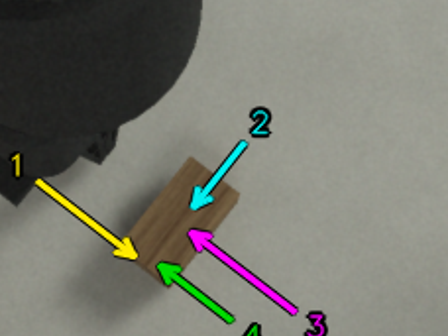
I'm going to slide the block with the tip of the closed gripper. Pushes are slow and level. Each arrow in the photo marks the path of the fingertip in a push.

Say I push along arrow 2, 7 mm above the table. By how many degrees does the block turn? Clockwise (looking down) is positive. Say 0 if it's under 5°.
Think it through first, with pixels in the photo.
The push goes from (243, 143) to (194, 206).
In the photo, it goes mostly down.
The center of mass is at (179, 223).
The push's line passes through the center of mass.
Pushing down, through the center of mass, slides it with almost no turn.
Answer: 0
